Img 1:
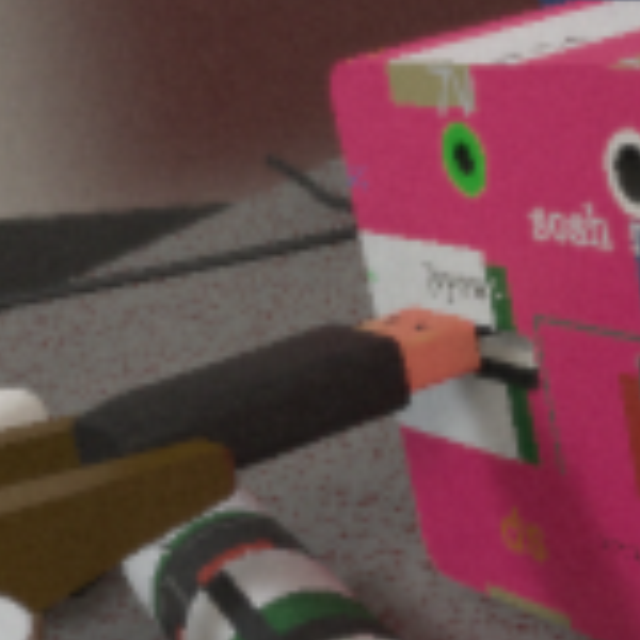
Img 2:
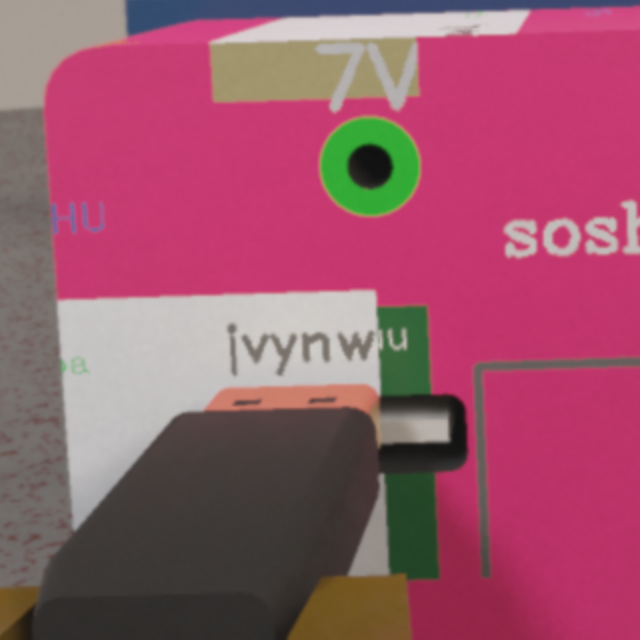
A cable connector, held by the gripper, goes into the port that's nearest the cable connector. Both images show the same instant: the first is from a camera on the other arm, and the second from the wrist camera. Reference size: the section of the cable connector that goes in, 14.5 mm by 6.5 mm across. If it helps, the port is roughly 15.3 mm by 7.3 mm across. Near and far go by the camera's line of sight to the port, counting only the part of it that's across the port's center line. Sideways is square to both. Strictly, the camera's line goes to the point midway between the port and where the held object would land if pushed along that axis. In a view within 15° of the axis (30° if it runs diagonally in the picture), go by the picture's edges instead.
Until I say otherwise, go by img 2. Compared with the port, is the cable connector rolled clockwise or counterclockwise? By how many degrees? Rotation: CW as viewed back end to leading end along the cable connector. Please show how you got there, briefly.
Across its leading end, its midline runs from (215, 423) to (380, 418)
Matched to the port, that would run from (215, 423) to (380, 418)
So it's rolled about 0°
Final answer: 0°
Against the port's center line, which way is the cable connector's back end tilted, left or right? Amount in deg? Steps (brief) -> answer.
Leading end at (298, 420)
30 mm back along its center line: (218, 551)
If it were straight, that would be at (222, 551)
The difference has a component of 3.2 px left
At about 14.36 px/mm, that's 3.2 / 14.36 = 0.2 mm
Its back end leans asin(0.2 / 30) = 0° that way
Final answer: 0°
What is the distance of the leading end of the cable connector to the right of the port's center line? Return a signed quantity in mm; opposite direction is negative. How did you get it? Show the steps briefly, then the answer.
Leading end at (298, 420), port at (382, 435)
Gap along the axis ≈ 2.8 mm
Pushed straight in, it lands at (303, 411)
Its miss has a component of 81.8 px left
Scale that way ≈ 11.12 px/mm
Offset = 81.8 / 11.12 = 7.4 mm
Final answer: -7.4
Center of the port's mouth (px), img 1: (500, 356)
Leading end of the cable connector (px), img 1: (446, 336)
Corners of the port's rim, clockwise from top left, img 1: (460, 320), (532, 335), (542, 394), (470, 375)
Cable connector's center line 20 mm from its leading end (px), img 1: (306, 386)
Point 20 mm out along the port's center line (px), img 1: (361, 408)
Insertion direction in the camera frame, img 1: [0.79, -0.32, 0.52]
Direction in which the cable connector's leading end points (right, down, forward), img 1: [0.80, -0.32, 0.51]
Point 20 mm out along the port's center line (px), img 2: (350, 515)
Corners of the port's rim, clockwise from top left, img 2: (295, 398), (466, 392), (469, 471), (300, 477)
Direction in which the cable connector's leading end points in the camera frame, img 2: [0.01, -0.11, 0.99]
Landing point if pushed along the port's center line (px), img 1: (464, 330)
